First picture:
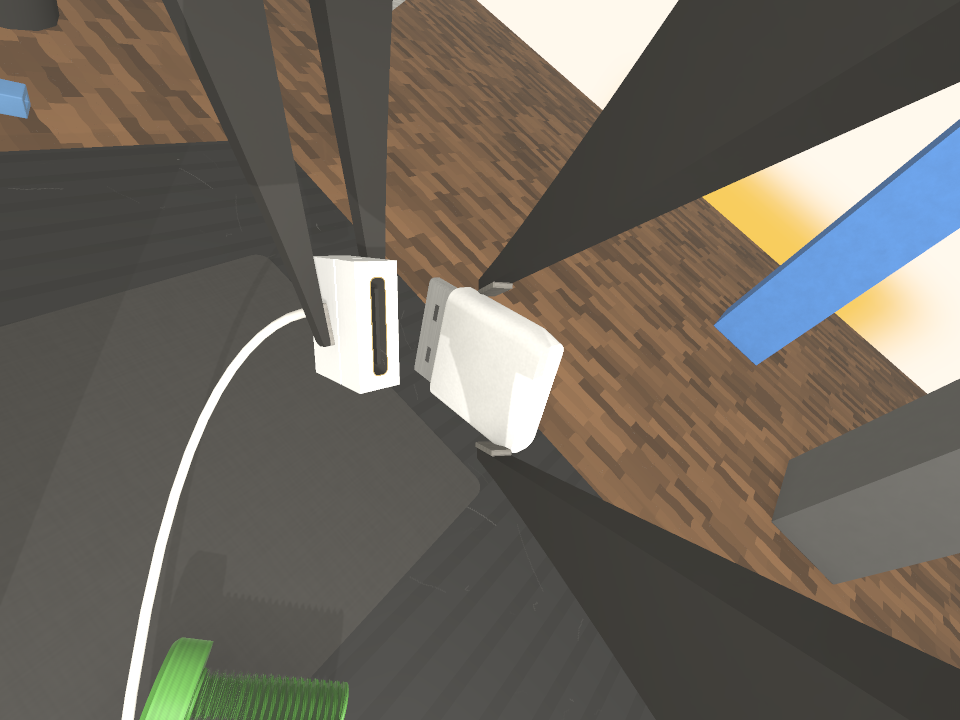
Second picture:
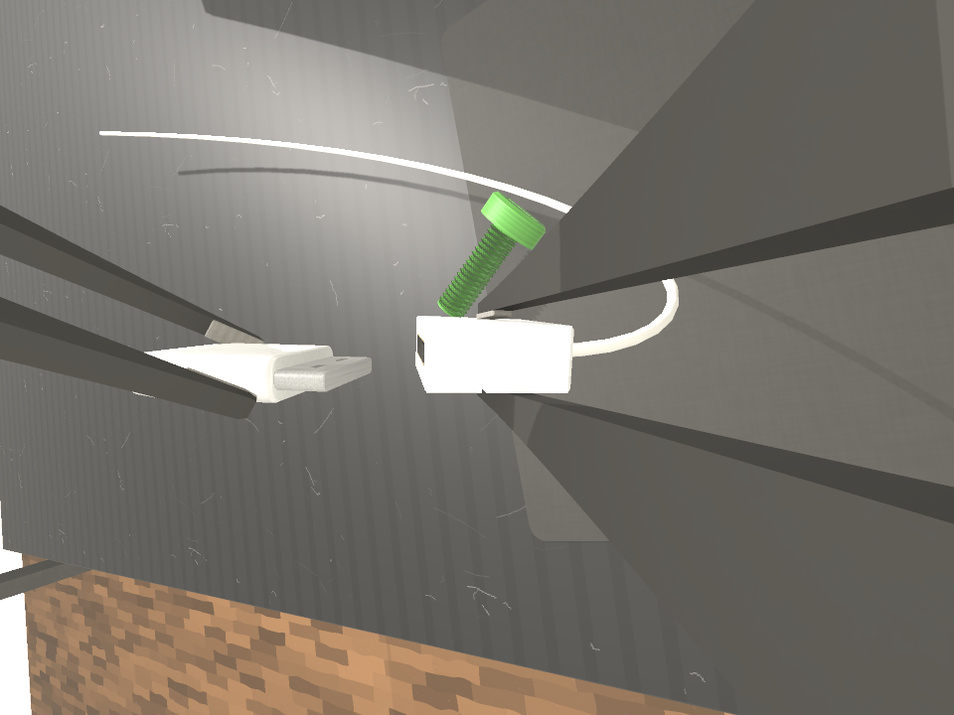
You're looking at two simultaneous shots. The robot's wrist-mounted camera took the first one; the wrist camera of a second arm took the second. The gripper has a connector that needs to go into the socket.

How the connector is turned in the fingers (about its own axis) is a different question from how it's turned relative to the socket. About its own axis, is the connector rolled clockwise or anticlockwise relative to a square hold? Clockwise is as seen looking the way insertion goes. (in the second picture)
Anticlockwise
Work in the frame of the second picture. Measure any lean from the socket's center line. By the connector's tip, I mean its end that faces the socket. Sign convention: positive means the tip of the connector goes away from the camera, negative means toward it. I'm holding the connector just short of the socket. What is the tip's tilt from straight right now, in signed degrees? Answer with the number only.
-16
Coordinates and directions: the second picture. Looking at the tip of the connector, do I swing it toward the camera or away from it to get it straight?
Away
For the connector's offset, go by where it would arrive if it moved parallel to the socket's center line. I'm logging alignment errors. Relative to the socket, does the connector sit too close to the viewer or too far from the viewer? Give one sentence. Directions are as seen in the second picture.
It sits too close to the viewer.
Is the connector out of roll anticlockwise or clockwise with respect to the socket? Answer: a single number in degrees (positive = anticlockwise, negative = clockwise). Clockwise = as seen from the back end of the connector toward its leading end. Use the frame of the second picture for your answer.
0
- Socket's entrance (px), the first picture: [379, 327]
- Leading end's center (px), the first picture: [426, 325]
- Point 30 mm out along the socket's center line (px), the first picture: [439, 345]
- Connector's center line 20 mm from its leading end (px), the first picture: [471, 356]
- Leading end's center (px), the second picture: [351, 372]
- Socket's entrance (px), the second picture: [420, 347]
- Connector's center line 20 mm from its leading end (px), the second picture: [272, 369]
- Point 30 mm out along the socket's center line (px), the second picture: [294, 344]
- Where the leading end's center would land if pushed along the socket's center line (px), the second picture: [420, 373]
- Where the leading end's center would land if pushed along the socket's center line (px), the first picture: [395, 317]
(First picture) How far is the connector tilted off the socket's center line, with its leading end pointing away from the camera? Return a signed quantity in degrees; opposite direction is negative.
-7
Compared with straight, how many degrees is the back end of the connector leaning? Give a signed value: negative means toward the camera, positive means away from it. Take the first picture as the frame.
+7°
